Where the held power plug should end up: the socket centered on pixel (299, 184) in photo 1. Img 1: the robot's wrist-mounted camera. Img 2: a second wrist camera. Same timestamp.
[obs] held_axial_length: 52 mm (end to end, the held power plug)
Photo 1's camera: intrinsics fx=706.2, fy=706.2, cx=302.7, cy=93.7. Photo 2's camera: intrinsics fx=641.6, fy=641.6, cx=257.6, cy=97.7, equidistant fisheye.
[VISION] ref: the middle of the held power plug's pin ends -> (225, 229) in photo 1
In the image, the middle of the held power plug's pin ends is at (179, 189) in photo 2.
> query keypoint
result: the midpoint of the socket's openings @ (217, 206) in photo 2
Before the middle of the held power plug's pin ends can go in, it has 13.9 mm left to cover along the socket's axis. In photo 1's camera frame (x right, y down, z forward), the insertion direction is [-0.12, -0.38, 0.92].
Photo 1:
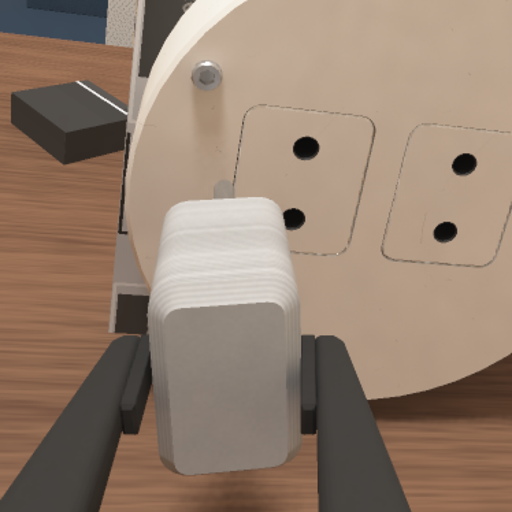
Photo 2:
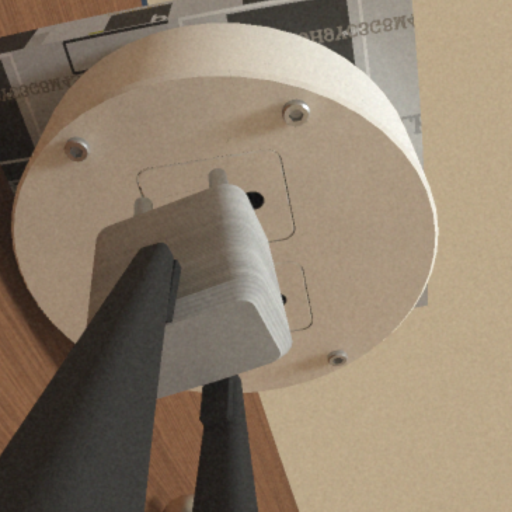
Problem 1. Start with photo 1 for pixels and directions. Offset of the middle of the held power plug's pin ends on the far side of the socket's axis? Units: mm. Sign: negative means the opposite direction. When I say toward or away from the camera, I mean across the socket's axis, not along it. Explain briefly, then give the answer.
Photo 1: tip at (225, 229), socket at (299, 184)
Photo 2: tip at (179, 189), socket at (217, 206)
Let g be the gap along the axis, d the offset away from photo 1's camera, and s the offset to the right in photo 1
s ≈ -17.5 mm
In photo 1 it looks 5.8 mm out along the axis: 0.5 g + 0.86 d + 0.09 s = 5.8
In photo 2 it looks -9.0 mm across the axis (right is positive): -0.87 d + 0.49 s = -9.0
Solving: g = 13.9 mm, d = 0.5 mm
Answer: 0.5
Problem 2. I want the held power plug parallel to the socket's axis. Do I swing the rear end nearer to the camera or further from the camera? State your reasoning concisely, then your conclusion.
Tip at (225, 229)
50 mm back along its center line: (228, 381)
If it were straight, that would be at (231, 414)
The difference has a component of 30.9 px nearer to the camera
At about 5.14 px/mm, that's 30.9 / 5.14 = 6.0 mm
Its rear end leans asin(6.0 / 50) = 7° that way, so its tip points further from the camera
Answer: Further
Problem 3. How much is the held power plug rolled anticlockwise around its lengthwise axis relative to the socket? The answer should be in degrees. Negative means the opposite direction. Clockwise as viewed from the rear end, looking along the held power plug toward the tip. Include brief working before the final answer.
Across its tip, its midline runs from (216, 230) to (235, 228)
Matched to the socket, that would run from (216, 228) to (235, 230)
So it's rolled about 10° anticlockwise
Answer: 10
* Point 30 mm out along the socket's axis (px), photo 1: (316, 260)
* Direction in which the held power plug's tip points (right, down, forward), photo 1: [-0.11, -0.26, 0.96]
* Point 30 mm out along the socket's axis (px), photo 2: (213, 285)
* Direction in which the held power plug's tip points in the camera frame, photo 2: [-0.13, -0.42, 0.90]
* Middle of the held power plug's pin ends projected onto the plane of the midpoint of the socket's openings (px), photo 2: (184, 157)
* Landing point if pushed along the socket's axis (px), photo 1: (224, 196)
